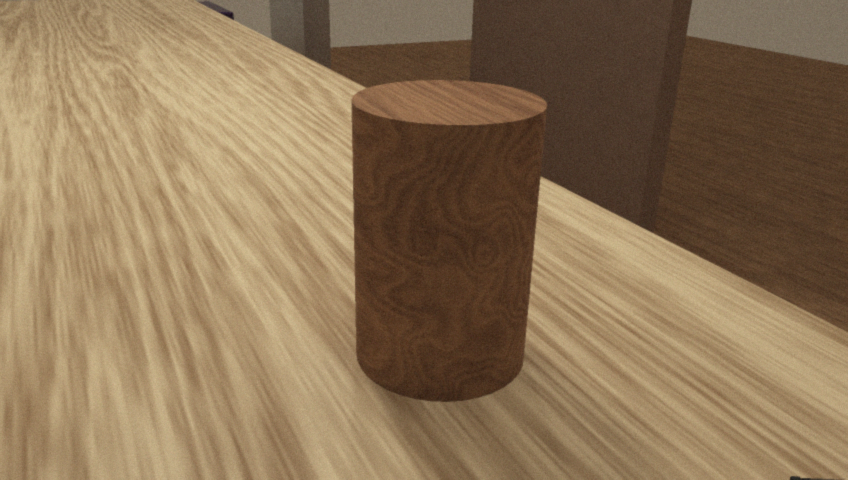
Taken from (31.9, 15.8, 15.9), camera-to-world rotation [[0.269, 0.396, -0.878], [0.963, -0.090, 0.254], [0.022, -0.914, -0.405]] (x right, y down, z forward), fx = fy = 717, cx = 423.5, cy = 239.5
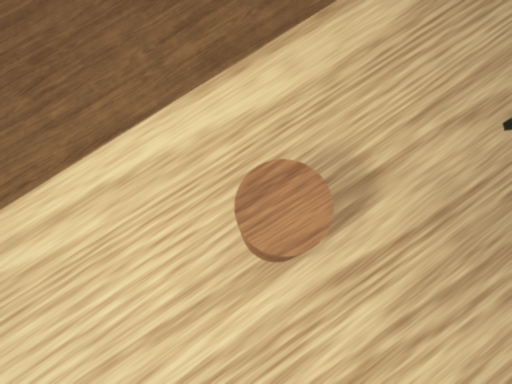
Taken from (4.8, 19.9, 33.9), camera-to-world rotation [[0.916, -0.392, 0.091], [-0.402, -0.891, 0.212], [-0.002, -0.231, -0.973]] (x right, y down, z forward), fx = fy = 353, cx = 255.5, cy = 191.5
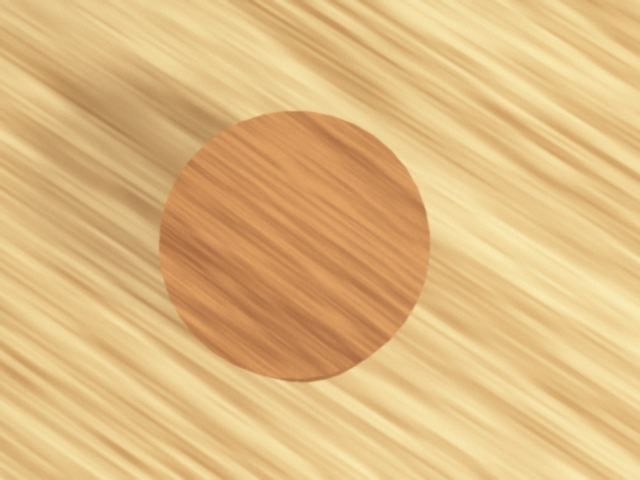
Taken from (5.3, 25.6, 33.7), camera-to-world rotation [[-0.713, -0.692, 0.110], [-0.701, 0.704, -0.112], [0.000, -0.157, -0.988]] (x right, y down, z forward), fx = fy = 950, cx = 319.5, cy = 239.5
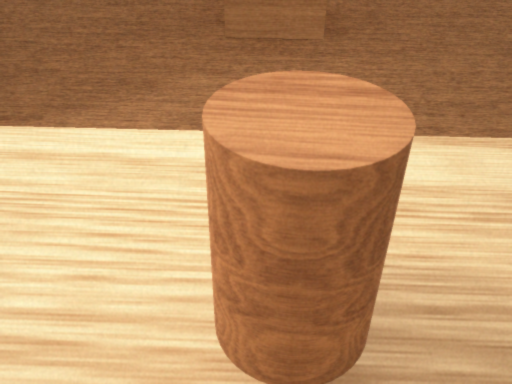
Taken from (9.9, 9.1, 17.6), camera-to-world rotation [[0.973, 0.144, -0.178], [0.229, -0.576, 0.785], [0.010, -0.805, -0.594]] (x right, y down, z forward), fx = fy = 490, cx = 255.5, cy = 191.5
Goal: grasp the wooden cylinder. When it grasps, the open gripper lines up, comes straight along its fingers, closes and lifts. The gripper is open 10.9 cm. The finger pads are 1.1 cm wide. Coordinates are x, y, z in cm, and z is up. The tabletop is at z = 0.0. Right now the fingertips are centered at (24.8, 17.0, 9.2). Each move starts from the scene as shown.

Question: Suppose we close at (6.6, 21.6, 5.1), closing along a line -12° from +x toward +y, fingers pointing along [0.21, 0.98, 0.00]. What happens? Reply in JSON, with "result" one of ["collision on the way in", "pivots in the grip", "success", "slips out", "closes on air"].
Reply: {"result": "slips out"}

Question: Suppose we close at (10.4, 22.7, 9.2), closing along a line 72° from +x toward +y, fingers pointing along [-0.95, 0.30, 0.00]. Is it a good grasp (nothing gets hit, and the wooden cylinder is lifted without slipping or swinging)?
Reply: No.
